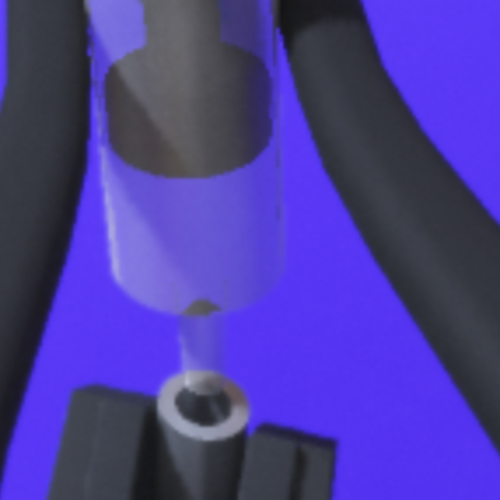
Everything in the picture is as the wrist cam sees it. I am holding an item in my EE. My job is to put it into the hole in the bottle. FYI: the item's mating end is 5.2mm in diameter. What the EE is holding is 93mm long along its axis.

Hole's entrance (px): (203, 404)
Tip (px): (205, 382)
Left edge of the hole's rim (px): (175, 400)
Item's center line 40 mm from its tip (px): (184, 64)
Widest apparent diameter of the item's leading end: 39 px
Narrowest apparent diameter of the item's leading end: 27 px
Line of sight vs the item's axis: 47°
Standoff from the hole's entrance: 1.6 mm
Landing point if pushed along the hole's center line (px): (204, 392)
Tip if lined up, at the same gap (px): (204, 394)
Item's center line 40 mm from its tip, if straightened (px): (227, 86)
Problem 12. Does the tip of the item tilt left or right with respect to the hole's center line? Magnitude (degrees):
Right, 6°
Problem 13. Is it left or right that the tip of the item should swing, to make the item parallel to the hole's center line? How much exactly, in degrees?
Left, 6°
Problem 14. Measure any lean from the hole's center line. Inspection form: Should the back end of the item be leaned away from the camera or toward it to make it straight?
The back end should be leaned 5° toward the camera.
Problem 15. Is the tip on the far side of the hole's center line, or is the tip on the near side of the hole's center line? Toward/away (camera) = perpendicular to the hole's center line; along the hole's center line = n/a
Far side
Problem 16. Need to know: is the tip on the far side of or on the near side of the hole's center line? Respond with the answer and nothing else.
Far side
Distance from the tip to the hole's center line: 1.7 mm
